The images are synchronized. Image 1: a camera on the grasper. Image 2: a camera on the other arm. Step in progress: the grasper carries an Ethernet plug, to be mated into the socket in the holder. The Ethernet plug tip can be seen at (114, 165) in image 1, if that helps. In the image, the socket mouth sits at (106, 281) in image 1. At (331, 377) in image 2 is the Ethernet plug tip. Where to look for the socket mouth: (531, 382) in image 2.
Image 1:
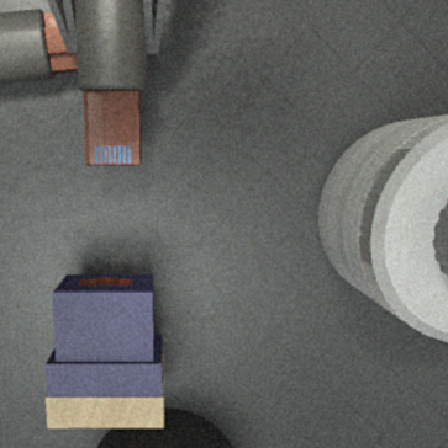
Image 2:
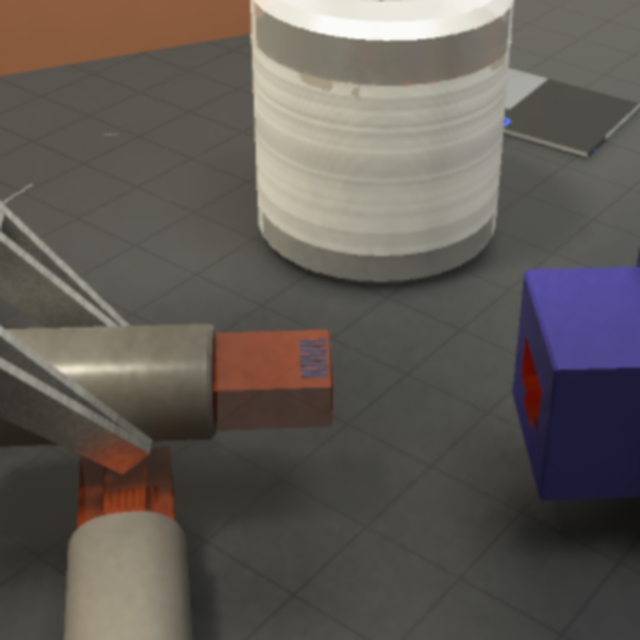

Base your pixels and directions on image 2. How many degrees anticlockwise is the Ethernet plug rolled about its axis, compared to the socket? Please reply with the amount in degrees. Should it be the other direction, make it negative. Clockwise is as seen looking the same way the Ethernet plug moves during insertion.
-2

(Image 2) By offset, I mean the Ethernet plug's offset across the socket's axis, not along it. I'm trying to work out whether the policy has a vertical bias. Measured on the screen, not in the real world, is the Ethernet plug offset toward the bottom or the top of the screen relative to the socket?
Top

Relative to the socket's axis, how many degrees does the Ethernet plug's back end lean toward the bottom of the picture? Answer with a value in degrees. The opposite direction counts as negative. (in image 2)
0

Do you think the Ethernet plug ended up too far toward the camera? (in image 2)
No
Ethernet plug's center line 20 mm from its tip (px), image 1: (111, 65)
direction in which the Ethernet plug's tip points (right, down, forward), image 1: [0.00, 0.95, 0.32]
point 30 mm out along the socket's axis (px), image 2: (300, 390)
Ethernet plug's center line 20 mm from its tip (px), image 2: (175, 382)
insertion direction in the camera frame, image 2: [1.00, -0.02, 0.10]
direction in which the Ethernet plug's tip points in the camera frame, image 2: [1.00, -0.02, 0.10]
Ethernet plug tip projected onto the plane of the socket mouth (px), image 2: (527, 371)
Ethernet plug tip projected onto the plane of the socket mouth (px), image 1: (117, 281)
